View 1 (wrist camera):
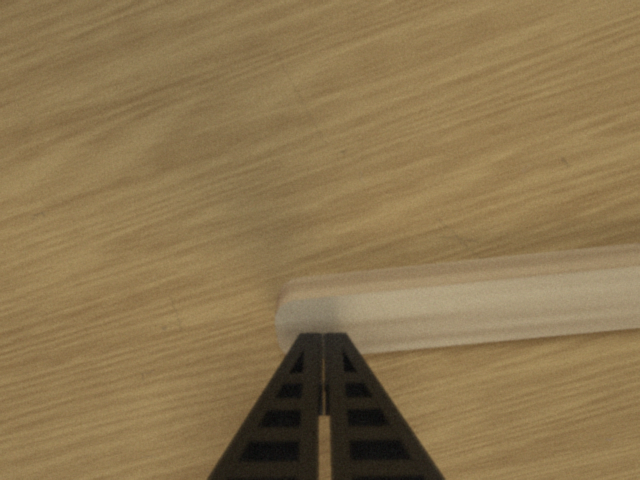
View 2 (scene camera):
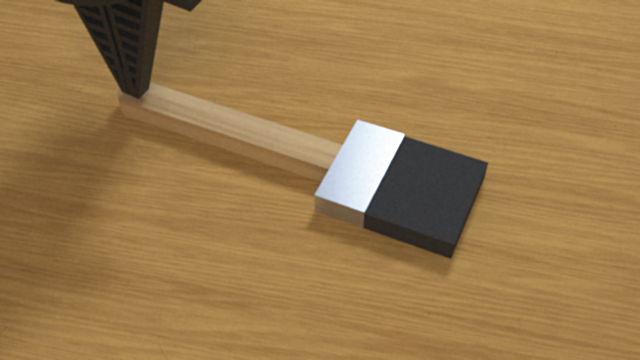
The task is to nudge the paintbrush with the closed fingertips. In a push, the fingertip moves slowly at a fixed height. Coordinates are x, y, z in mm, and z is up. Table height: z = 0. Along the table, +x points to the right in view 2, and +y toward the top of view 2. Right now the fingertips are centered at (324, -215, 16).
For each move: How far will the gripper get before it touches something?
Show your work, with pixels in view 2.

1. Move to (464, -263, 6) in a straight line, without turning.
Path of the gripper's tip: (135, 90) to (401, 170)
Height above the table: 16 mm to 6 mm
After 58 mm, a finger hits the paintbrush at (241, 116).
Answer: About 58 mm
